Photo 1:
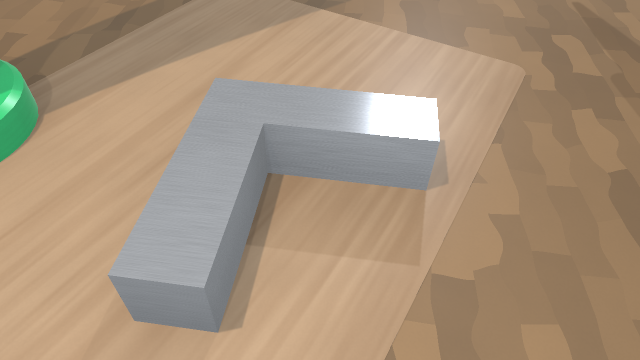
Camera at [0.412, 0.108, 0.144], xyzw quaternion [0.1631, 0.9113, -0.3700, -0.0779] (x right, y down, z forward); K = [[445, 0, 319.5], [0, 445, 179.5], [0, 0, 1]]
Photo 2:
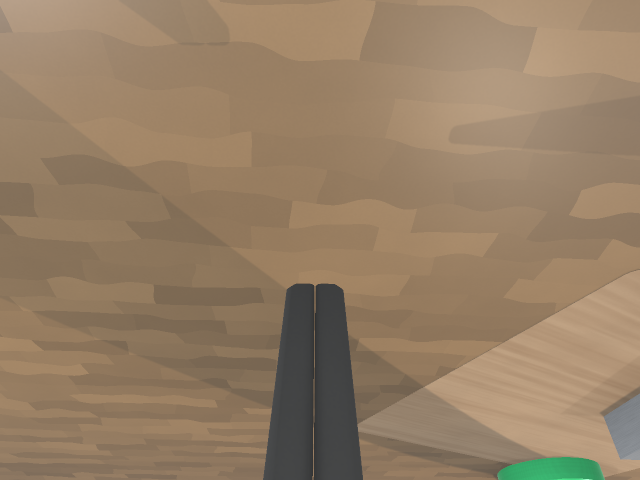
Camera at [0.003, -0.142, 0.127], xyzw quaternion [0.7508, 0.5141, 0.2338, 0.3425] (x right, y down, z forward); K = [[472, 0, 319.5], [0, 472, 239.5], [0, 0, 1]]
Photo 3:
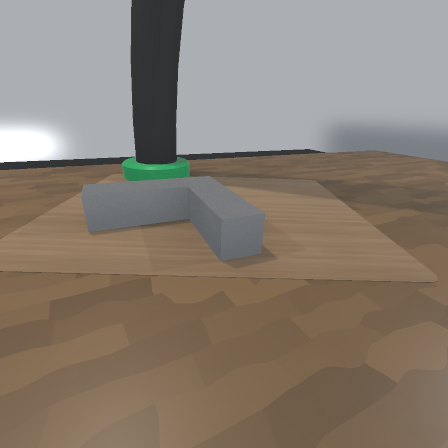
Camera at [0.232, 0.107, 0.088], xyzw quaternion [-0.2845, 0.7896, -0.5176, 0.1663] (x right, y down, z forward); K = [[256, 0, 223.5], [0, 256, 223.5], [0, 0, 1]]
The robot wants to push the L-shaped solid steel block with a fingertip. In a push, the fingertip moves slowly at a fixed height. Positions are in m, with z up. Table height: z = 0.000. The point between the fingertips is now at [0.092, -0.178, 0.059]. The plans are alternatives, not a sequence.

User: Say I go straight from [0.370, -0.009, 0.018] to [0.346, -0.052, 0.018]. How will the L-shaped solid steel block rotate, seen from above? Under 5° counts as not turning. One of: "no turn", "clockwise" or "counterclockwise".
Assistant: counterclockwise

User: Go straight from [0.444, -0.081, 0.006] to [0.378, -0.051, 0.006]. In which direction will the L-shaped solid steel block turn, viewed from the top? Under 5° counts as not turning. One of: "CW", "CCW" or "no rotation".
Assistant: CW

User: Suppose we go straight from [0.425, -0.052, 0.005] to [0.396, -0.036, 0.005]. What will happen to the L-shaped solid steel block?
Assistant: It slides along with almost no turn.
